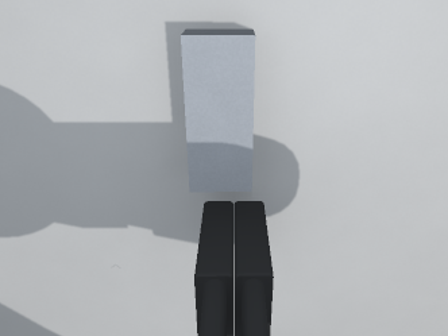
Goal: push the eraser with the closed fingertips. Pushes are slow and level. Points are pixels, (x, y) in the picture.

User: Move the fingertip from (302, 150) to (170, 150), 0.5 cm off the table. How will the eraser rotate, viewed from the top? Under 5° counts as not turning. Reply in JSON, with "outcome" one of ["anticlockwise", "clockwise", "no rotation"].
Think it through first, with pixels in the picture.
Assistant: In the picture, it goes mostly left.
The center of mass is at (220, 113).
The push's line passes below the center of mass.
Pushing left, below the center of mass, turns it clockwise.
Answer: {"outcome": "clockwise"}
